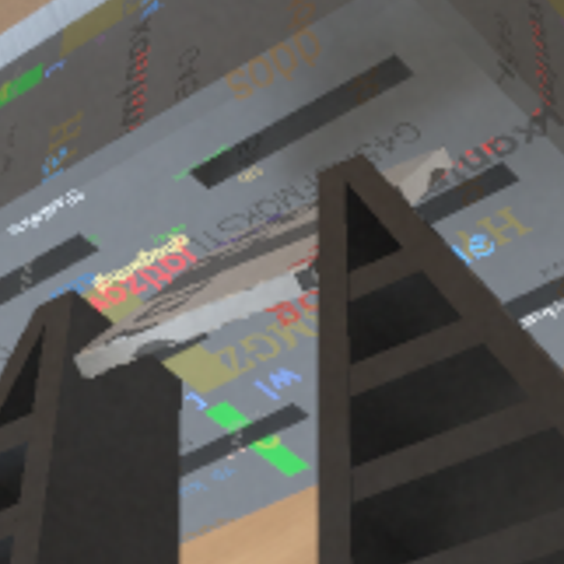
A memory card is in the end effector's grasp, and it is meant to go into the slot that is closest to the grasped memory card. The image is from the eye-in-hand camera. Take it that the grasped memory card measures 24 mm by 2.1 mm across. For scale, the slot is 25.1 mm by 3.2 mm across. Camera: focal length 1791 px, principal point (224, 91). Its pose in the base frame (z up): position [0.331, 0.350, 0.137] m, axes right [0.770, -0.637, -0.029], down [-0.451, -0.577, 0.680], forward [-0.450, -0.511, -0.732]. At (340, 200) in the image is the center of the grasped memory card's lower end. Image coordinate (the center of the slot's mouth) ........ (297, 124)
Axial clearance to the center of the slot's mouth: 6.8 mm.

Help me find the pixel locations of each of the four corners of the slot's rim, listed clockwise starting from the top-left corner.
(187, 171), (394, 54), (415, 74), (208, 189)
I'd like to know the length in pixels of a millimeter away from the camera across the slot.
7.5
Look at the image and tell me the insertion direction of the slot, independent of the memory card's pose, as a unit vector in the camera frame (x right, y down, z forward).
[0.03, -0.68, 0.73]
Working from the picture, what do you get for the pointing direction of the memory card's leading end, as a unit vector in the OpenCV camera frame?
[0.42, -0.25, 0.87]
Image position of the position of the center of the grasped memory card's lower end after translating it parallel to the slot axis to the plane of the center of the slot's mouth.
(339, 149)
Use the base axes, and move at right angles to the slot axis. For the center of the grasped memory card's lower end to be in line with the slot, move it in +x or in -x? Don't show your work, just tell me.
-x
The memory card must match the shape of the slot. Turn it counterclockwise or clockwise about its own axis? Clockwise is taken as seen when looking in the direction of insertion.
counterclockwise
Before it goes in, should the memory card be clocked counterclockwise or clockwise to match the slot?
counterclockwise
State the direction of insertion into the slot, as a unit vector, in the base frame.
[0.00, 0.00, -1.00]
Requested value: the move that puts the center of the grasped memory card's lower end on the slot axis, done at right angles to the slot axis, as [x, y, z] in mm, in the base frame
[-1.1, 5.1, 0.0]
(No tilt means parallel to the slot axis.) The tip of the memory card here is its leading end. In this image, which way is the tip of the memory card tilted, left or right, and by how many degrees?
Right, 22 degrees
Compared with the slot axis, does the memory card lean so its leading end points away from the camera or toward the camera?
away
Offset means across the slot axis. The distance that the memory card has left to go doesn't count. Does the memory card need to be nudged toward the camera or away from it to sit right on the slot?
Toward it
